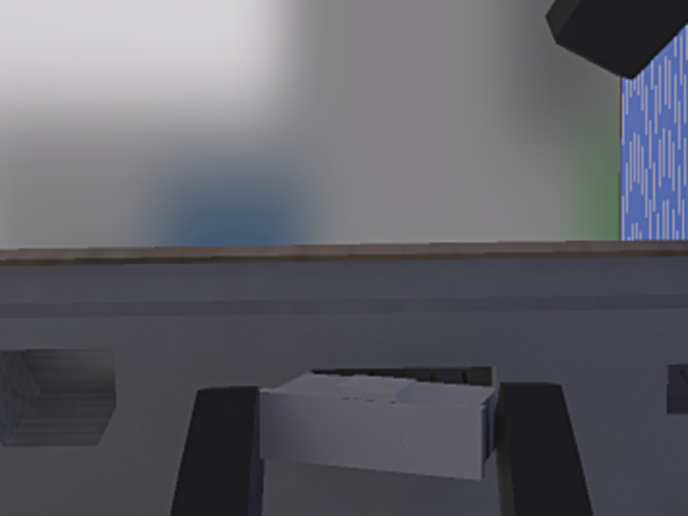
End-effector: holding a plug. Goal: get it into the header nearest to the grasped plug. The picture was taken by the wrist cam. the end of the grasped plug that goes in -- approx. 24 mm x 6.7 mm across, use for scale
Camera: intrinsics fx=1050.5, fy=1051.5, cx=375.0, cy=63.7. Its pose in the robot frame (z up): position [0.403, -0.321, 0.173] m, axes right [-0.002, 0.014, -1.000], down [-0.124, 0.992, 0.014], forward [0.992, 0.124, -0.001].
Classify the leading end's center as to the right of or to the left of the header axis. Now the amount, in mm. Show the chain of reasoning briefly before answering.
Leading end at (399, 408), header at (403, 393)
Gap along the axis ≈ 10.6 mm
Pushed straight in, it lands at (397, 372)
Its miss has a component of 4.5 px to the left
Scale that way ≈ 7.6 px/mm
Offset = 4.5 / 7.6 = 0.6 mm
Answer: Left, 0.6 mm
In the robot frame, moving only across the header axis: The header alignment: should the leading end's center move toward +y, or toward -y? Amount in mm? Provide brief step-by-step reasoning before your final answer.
Move to the right ≈ 0.6 mm, along [0.00, -0.05, -1.00]
Move further from the camera ≈ 3.0 mm, along [0.00, 1.00, -0.05]
y: 0.6 × -0.05 + 3.0 × 1.0 = 3.0 mm
Answer: +y, 3.0 mm
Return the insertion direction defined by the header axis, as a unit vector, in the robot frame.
[1.00, 0.00, 0.00]
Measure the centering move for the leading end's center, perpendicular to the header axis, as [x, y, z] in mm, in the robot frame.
[0.0, 2.9, -0.7]
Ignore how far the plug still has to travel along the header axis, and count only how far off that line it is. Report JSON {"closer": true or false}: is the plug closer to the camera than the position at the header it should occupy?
{"closer": true}
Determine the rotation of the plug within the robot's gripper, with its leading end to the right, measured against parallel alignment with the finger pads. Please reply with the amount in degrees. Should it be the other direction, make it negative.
16
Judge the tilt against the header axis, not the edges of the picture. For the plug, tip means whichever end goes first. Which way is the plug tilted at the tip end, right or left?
Right
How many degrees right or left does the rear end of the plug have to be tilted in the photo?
16° right.
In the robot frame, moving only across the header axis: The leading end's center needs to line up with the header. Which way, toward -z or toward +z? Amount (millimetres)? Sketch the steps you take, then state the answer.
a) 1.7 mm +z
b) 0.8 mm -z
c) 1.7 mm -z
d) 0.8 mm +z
Move to the right ≈ 0.6 mm, along [0.00, -0.05, -1.00]
Move further from the camera ≈ 3.0 mm, along [0.00, 1.00, -0.05]
z: 0.6 × -1.0 + 3.0 × -0.05 = -0.8 mm
Answer: b
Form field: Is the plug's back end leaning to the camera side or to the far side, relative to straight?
The back end leans 15° to the camera side.
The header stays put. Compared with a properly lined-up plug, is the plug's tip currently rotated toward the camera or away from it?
The tip is rotated 15° away from the camera.
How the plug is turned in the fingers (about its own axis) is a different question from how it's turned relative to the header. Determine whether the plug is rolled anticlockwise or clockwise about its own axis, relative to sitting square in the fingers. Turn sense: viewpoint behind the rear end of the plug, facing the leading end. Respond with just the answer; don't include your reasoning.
Clockwise
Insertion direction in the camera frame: [0.00, -0.12, 0.99]
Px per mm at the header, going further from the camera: 7.2
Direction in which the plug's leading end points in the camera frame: [0.28, 0.11, 0.95]
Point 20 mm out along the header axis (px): (408, 470)
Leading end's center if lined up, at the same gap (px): (405, 430)
